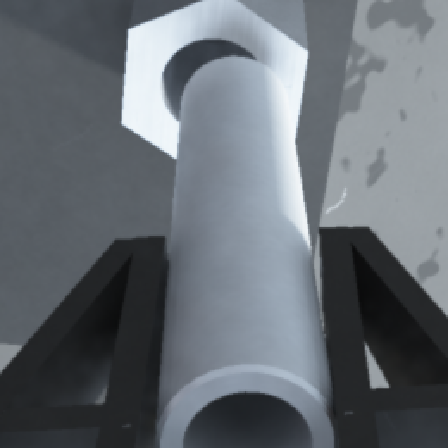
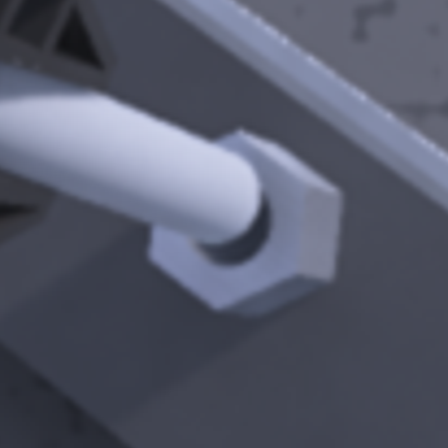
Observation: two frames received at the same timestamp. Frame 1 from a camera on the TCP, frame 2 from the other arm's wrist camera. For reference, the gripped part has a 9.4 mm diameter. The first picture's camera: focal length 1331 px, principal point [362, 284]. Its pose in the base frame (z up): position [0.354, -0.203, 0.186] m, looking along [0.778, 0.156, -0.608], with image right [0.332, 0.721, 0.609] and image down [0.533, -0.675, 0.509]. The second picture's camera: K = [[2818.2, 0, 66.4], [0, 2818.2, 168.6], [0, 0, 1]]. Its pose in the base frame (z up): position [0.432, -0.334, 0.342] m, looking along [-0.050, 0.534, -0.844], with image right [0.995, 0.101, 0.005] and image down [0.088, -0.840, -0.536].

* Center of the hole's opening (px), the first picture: [213, 88]
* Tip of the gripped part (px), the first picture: [235, 108]
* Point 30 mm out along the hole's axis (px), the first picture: [204, 264]
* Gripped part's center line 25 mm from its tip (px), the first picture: [239, 220]
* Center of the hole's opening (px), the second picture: [227, 220]
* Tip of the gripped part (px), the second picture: [216, 197]
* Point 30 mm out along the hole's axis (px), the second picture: [124, 195]
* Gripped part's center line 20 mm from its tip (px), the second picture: [128, 162]
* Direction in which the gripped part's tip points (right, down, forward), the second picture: [0.46, 0.18, 0.87]
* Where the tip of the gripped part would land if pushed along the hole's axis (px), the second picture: [232, 201]
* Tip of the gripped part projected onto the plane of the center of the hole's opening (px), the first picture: [235, 83]
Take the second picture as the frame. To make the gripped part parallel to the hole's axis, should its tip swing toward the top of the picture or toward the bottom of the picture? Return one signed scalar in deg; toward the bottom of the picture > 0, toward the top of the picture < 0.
-3
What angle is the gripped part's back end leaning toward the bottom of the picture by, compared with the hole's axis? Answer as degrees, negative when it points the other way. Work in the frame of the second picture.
-3
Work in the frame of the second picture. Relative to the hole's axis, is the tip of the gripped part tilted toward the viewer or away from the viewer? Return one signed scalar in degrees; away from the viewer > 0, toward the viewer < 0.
-7
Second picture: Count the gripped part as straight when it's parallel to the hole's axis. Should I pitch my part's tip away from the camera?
Yes.
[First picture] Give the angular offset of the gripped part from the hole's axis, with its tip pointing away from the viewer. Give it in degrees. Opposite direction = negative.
+7
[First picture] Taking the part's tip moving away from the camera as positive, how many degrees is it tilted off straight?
7°
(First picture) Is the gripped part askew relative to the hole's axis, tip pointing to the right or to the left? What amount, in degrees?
1 degree left
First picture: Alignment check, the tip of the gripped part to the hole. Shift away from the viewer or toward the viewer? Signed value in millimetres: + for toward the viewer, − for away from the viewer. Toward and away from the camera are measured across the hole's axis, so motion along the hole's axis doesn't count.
-0.6
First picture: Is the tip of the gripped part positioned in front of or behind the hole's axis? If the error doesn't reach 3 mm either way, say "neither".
neither
